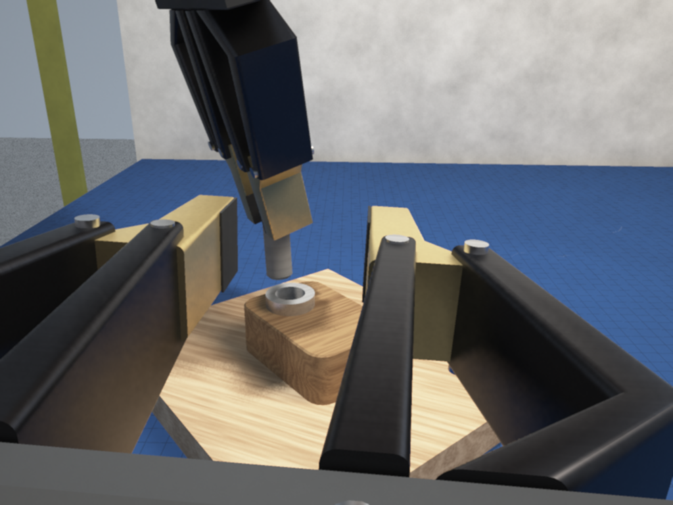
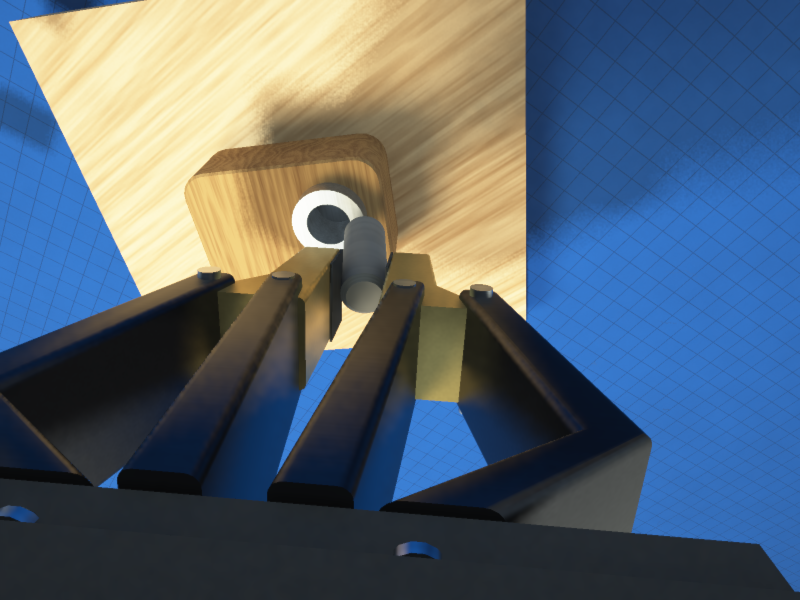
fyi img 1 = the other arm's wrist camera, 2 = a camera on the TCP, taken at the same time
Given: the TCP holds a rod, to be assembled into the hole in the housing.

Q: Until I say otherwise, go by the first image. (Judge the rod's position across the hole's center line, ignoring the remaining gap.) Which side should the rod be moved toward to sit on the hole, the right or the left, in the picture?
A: right

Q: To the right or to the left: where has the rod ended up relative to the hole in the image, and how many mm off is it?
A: To the left, 4.8 mm

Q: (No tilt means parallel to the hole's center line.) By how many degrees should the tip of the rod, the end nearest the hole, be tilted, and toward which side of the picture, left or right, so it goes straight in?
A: 2° to the left

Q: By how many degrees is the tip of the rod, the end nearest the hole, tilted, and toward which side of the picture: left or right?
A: 2° to the right

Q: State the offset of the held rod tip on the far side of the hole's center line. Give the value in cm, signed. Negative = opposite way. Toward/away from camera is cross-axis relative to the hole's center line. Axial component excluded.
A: 1.09

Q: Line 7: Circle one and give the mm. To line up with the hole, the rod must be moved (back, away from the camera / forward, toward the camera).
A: Forward, toward the camera, 10.9 mm

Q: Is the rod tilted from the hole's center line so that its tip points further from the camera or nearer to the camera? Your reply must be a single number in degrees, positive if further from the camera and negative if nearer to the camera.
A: -6
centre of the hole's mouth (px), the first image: (290, 293)
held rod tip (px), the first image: (279, 276)
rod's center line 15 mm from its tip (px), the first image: (277, 247)
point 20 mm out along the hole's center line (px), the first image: (289, 254)
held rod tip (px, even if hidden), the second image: (364, 232)
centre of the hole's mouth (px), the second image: (328, 224)
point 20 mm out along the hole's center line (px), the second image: (317, 256)
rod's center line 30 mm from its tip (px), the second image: (364, 284)
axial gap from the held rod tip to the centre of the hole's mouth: 0.38 cm
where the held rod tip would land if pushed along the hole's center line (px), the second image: (366, 226)
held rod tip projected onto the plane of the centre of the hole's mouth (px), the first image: (280, 283)
